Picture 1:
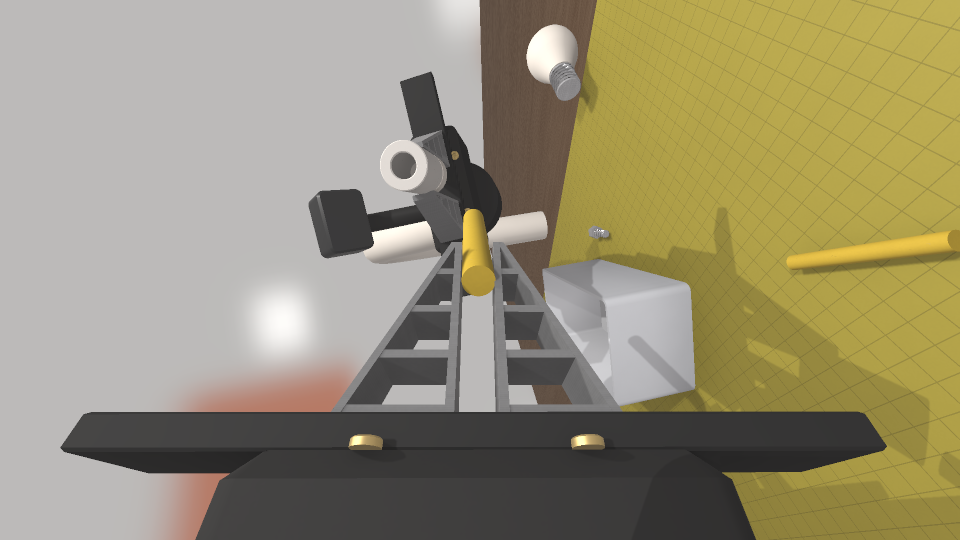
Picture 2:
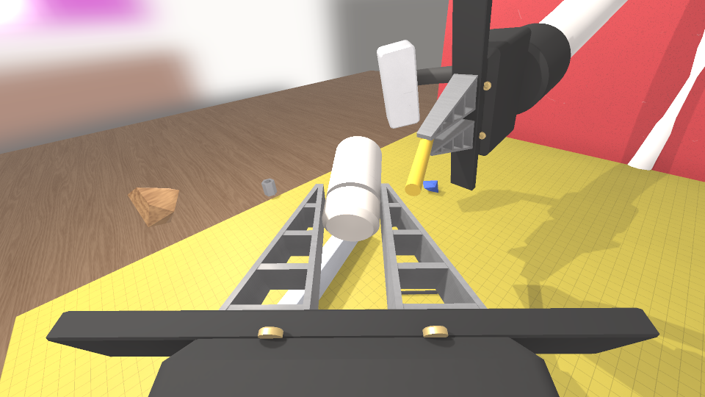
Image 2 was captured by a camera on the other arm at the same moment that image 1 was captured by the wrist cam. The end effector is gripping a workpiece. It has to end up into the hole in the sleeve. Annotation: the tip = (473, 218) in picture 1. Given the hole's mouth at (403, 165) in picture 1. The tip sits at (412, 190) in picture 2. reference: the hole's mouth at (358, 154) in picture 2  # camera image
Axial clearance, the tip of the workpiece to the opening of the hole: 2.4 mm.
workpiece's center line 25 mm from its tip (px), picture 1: (475, 238)
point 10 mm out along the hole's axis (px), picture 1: (394, 162)
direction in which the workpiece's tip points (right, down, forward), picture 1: [-0.04, -0.38, 0.93]
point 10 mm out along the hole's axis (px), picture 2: (360, 140)
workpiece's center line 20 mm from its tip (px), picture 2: (419, 166)
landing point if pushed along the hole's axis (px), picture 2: (413, 193)
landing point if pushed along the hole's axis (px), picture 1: (474, 218)
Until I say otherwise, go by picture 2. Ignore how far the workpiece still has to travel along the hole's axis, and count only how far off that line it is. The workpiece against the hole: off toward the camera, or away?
away
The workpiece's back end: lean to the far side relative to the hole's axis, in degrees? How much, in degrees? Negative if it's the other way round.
7
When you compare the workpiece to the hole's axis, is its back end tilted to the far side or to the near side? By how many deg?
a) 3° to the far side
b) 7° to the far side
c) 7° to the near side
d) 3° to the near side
b
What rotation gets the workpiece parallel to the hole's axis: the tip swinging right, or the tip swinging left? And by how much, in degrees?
14° right
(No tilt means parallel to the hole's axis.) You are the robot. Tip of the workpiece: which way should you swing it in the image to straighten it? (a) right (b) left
a
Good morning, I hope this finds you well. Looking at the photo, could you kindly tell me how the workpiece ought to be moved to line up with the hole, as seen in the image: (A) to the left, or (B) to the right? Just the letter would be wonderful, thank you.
A
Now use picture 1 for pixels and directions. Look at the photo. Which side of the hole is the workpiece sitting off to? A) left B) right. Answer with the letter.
B
